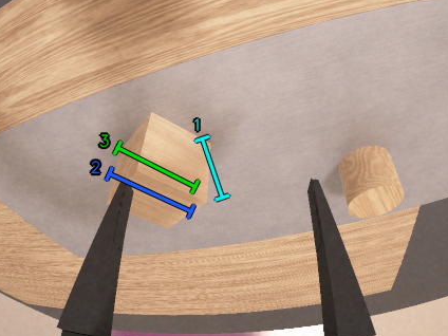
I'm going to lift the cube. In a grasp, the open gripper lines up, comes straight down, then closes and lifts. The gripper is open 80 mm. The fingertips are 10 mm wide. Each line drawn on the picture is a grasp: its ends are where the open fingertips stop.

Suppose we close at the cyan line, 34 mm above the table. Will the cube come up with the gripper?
No.
